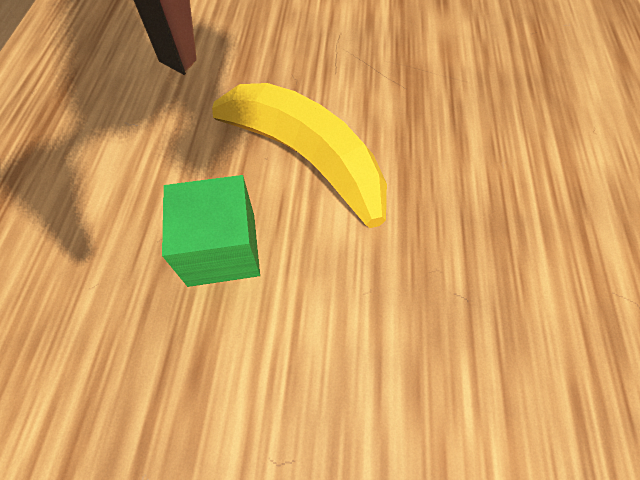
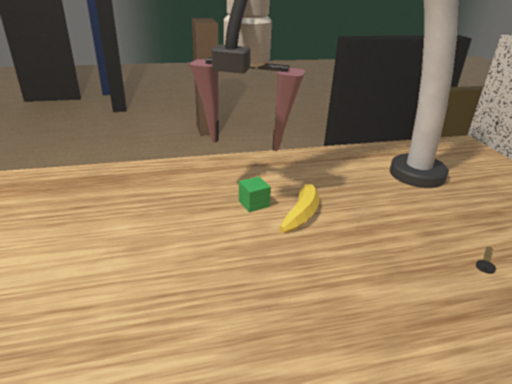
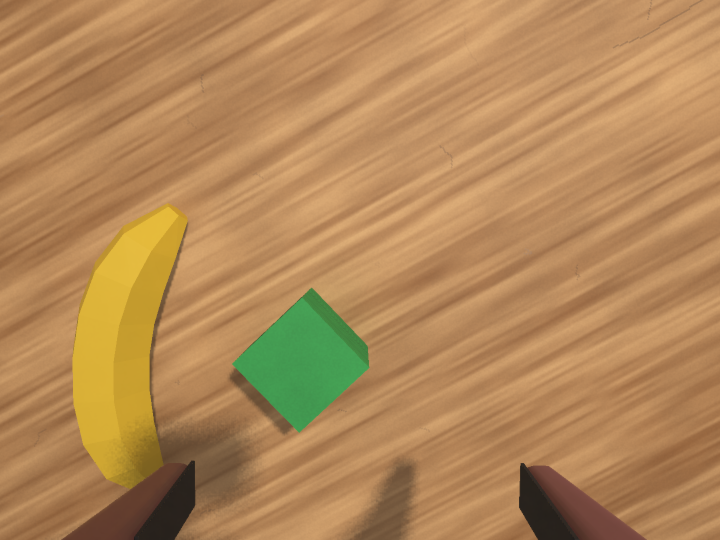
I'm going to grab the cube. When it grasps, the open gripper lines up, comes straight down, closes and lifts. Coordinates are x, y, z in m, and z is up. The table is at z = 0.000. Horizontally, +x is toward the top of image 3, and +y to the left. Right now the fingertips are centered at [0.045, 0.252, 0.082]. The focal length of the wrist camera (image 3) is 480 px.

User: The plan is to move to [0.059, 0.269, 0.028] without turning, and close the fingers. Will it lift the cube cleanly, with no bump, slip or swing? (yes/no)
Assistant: yes

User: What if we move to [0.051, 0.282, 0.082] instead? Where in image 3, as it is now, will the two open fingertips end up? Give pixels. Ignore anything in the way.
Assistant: [72, 460] and [397, 463]
